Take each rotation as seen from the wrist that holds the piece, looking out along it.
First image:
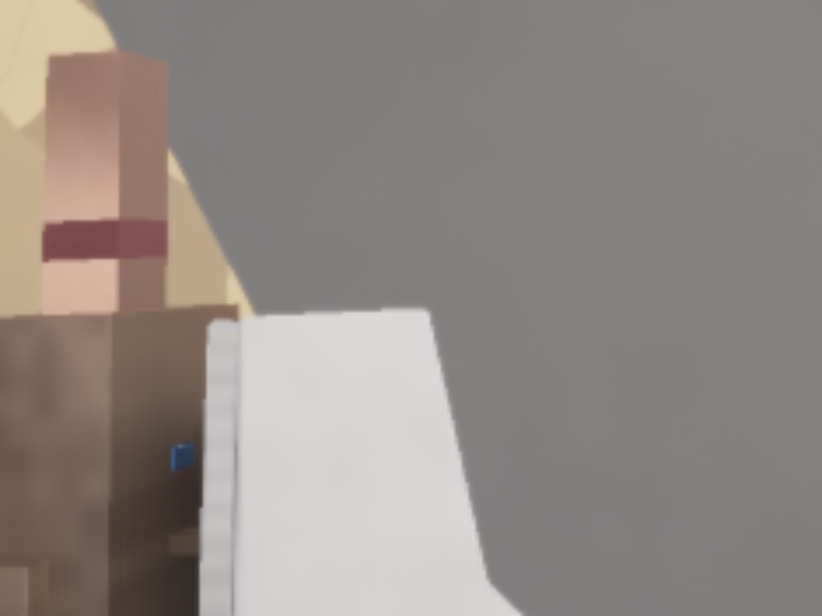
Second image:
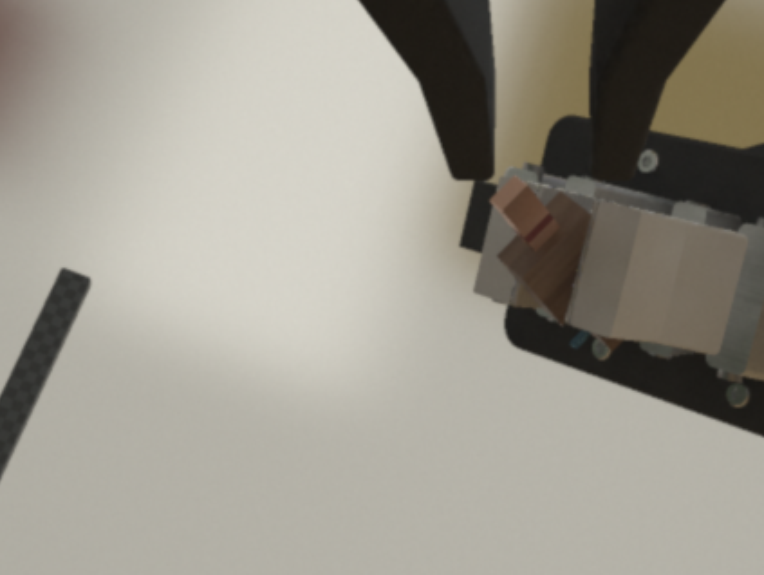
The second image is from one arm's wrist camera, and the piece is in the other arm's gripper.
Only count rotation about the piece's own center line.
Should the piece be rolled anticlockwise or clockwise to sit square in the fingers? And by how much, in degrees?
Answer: 18.7° clockwise
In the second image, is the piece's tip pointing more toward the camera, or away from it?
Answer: toward
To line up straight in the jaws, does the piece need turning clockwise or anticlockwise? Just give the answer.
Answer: clockwise
